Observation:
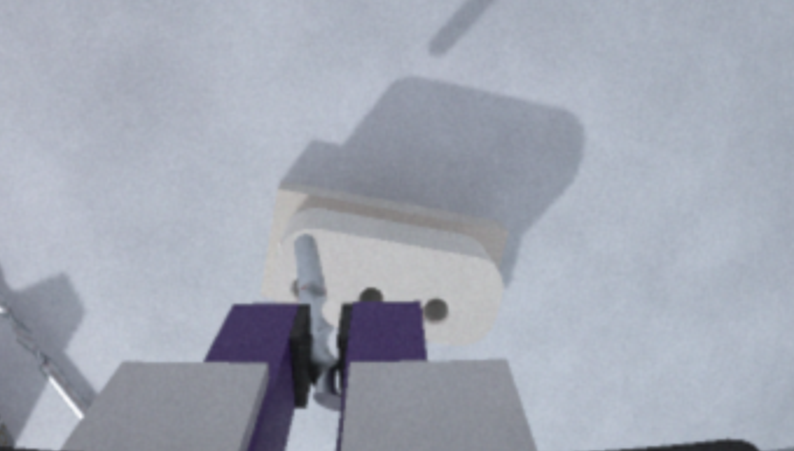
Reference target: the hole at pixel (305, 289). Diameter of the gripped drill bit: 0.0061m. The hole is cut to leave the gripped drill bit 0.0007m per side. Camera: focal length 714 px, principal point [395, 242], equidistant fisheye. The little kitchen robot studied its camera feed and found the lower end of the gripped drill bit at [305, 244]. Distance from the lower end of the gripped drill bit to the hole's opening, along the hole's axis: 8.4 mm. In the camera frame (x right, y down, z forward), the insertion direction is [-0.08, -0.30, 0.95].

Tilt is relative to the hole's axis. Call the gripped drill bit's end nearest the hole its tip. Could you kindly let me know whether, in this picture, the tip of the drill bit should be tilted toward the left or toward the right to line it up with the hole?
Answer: The tip should be tilted toward the right.
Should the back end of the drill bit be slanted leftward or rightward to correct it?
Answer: It should be slanted leftward.
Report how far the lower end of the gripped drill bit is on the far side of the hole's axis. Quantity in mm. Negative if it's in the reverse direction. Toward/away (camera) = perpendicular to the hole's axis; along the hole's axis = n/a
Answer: -15.8
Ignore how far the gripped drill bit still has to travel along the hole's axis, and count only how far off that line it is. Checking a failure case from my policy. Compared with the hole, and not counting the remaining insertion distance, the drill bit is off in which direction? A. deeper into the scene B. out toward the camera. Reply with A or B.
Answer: B
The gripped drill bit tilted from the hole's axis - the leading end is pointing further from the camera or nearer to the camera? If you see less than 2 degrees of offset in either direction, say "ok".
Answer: ok
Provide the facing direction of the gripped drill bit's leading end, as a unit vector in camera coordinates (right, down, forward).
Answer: [-0.16, -0.29, 0.94]
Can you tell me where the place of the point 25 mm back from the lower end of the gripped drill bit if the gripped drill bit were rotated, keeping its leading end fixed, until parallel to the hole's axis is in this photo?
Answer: [300, 277]
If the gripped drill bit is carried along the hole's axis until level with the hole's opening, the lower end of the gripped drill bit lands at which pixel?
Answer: [306, 235]
